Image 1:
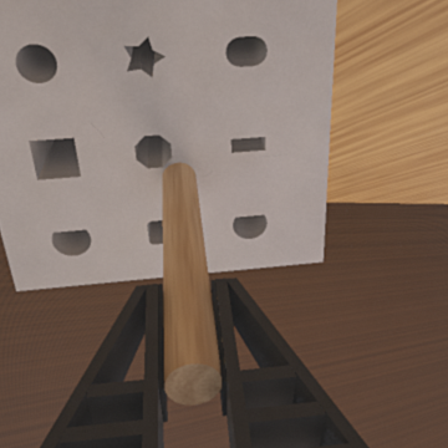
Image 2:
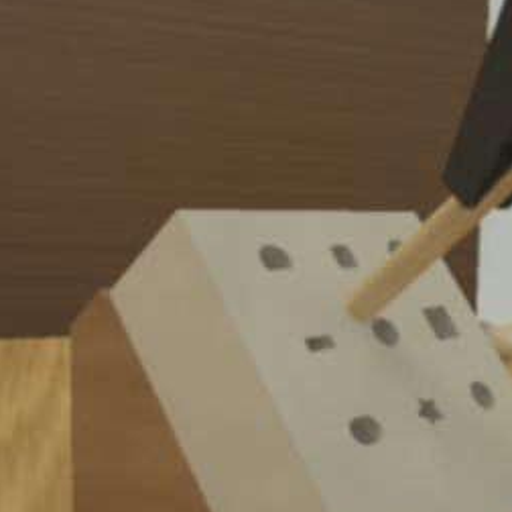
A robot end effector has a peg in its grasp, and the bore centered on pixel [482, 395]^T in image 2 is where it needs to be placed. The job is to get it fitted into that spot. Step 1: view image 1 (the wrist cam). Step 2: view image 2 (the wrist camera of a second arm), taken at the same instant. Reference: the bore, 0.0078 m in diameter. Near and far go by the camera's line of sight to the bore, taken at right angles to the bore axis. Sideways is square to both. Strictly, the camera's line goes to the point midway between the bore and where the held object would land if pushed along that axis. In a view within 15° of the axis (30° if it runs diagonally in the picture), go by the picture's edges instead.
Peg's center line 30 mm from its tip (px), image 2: (444, 228)
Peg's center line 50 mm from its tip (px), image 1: (190, 339)
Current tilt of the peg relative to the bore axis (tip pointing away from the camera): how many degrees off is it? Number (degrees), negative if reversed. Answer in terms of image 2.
0
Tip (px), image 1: (179, 177)
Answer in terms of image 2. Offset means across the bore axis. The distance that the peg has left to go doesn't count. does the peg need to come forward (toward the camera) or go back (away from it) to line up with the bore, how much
back, 16.4 mm
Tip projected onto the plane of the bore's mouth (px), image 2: (357, 309)
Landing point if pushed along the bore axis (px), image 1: (179, 177)
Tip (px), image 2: (357, 308)
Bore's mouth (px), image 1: (36, 64)
